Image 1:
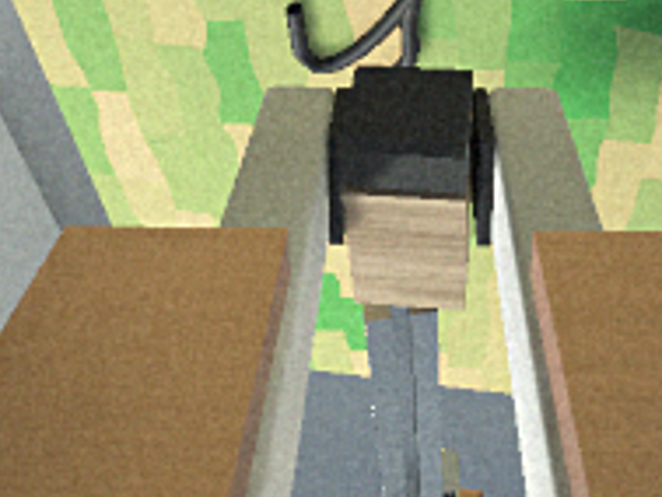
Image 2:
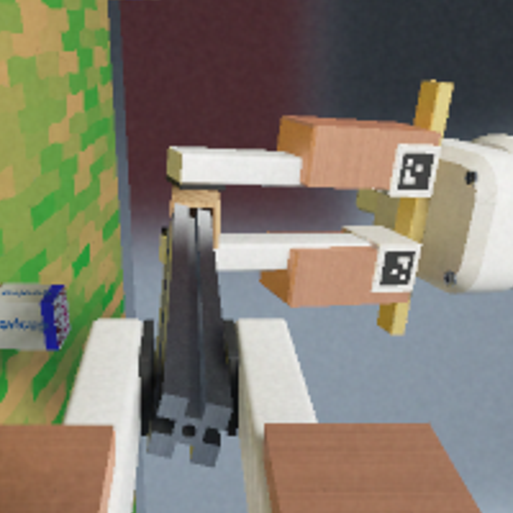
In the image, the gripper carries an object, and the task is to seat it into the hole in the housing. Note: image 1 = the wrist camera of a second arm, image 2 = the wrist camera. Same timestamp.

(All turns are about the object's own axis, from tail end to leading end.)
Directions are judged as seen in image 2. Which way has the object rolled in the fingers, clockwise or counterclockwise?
Clockwise
